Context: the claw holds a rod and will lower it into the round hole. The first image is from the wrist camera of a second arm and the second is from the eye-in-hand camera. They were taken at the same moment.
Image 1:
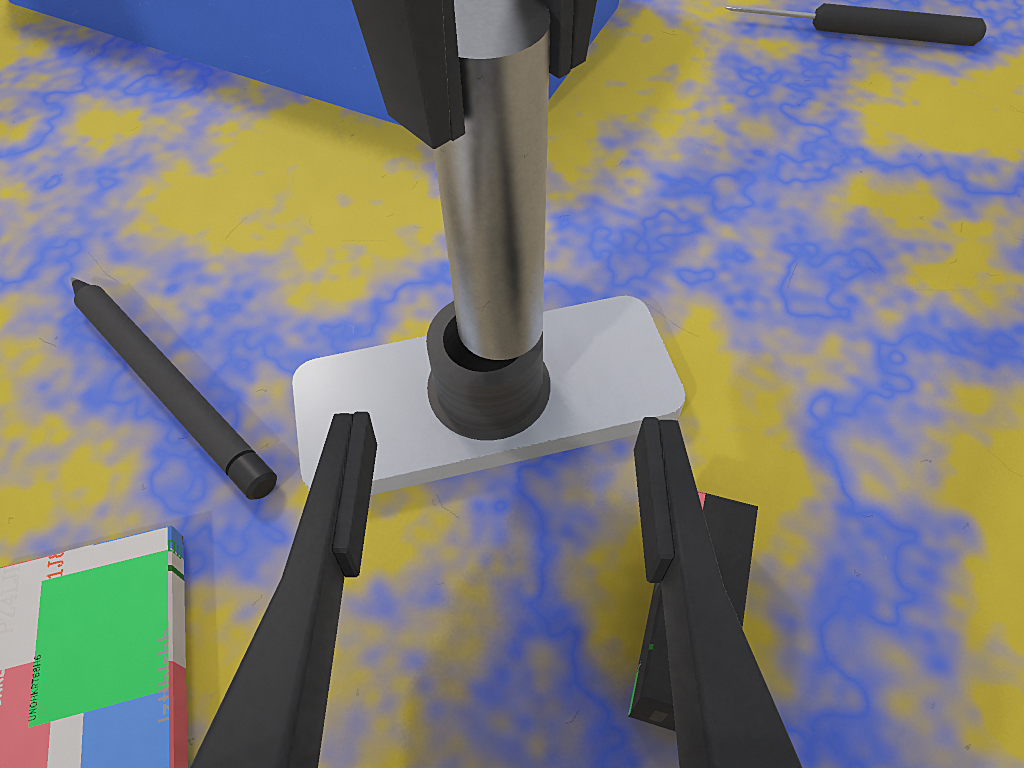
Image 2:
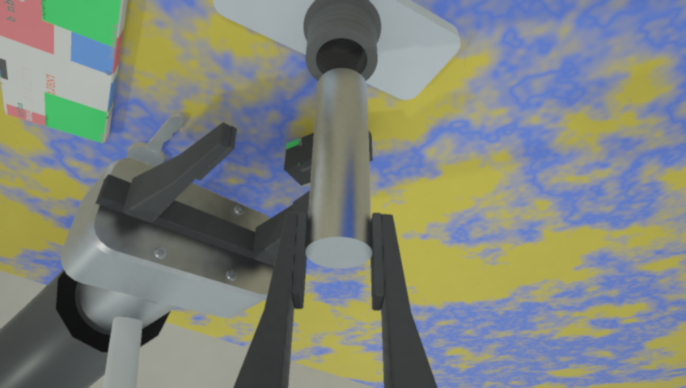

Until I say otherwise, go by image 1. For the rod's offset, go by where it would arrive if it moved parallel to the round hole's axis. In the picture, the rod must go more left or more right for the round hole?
More left
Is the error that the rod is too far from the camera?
No
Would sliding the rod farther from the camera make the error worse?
No
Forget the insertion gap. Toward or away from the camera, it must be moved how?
Away from the camera
